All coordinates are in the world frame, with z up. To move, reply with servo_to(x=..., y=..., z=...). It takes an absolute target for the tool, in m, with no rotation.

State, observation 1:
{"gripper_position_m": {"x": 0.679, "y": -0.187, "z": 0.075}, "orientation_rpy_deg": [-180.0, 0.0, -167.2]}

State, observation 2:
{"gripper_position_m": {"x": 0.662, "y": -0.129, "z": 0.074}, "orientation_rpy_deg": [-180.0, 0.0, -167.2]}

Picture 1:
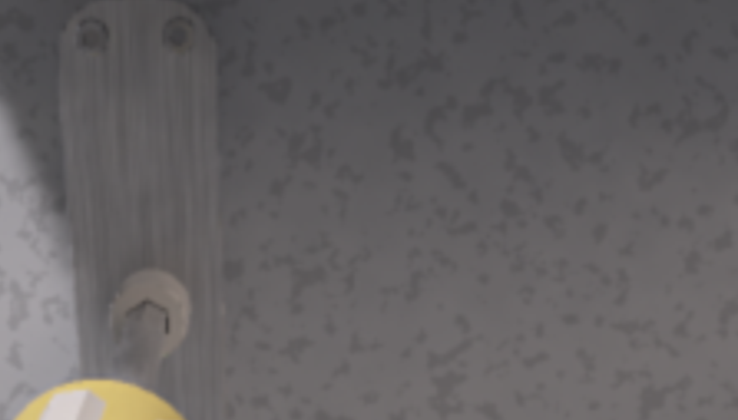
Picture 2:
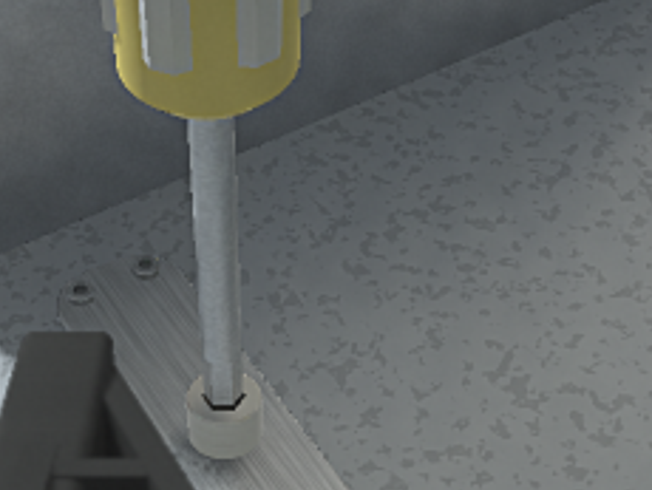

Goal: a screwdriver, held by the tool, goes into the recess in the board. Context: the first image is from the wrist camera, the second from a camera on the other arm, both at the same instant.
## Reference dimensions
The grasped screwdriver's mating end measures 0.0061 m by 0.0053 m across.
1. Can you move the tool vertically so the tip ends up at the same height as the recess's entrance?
servo_to(x=0.662, y=-0.129, z=0.074)
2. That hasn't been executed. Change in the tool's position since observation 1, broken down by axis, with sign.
{"x": -0.017, "y": 0.058, "z": -0.001}
